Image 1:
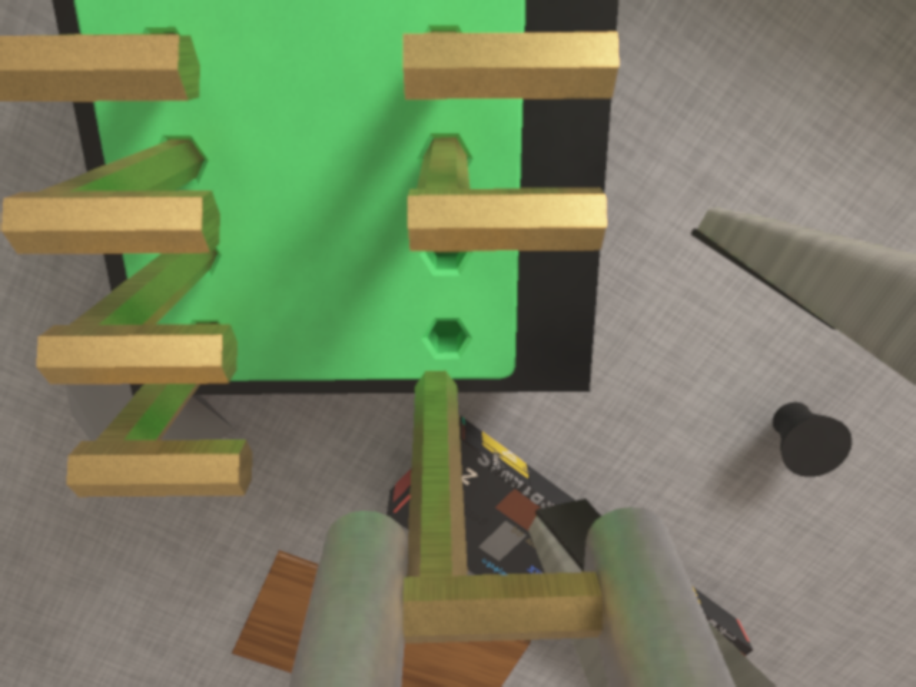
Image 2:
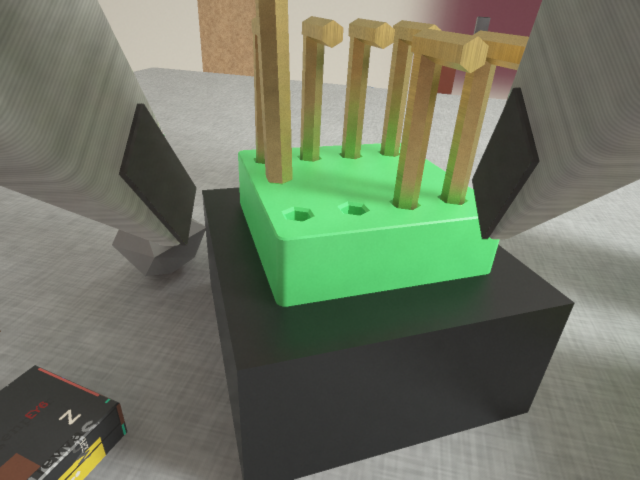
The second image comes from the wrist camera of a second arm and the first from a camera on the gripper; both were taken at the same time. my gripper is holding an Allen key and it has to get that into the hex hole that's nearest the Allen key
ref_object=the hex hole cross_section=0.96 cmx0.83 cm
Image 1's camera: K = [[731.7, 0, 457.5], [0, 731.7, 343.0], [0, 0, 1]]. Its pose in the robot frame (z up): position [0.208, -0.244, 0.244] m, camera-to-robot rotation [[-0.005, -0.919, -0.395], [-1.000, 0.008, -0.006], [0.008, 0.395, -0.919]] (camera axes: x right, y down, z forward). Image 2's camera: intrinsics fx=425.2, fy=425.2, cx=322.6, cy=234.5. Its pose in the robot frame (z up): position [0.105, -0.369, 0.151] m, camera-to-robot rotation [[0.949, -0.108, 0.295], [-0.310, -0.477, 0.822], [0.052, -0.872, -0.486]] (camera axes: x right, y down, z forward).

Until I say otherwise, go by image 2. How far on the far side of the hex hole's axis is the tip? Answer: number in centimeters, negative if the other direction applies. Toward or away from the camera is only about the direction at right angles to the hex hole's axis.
0.1
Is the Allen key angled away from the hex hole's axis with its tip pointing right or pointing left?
Right
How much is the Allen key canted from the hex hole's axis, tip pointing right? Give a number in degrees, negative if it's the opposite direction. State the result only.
2
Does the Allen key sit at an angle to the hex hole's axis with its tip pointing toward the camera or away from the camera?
Away
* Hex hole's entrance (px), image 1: [447, 338]
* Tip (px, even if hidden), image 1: [436, 385]
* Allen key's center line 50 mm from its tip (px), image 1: [436, 537]
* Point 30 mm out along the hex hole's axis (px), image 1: [446, 398]
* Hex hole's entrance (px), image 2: [298, 213]
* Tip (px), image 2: [279, 179]
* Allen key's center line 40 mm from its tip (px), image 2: [273, 49]
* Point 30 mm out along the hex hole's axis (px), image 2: [300, 127]
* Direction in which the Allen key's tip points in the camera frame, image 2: [-0.01, 0.86, 0.52]
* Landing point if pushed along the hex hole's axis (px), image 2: [279, 212]
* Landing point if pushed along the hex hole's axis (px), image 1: [437, 362]
